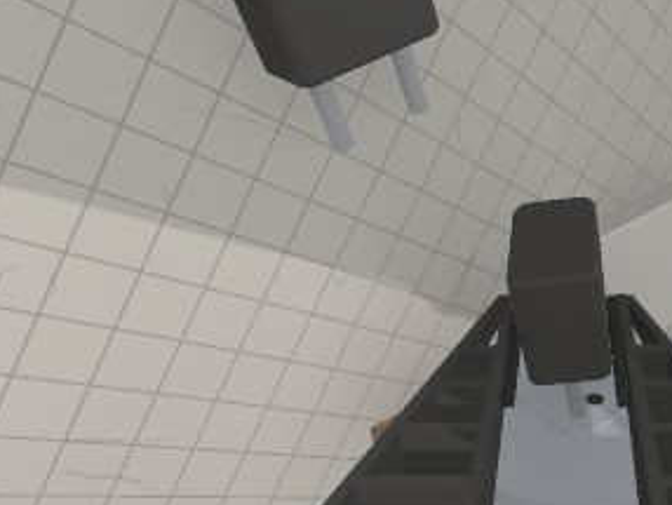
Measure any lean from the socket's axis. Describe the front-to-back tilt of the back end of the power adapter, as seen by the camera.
Leaning toward the camera
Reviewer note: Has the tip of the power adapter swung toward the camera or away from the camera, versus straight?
The tip has swung 9° away from the camera.
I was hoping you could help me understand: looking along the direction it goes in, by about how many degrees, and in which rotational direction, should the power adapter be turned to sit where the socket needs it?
42° counterclockwise
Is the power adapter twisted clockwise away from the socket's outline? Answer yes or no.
Yes
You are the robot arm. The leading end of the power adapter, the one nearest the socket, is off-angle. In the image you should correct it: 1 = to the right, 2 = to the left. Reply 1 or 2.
2
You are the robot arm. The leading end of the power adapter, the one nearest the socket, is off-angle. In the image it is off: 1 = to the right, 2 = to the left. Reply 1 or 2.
1
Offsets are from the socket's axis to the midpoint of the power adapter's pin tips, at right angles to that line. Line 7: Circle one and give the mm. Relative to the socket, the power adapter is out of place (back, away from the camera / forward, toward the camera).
Forward, toward the camera, 3.8 mm
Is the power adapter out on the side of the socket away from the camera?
No
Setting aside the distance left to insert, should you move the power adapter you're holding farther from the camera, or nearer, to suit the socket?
Farther
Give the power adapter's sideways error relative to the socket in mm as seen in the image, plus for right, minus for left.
+2.2 mm
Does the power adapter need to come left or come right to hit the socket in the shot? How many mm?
Left, 2.2 mm
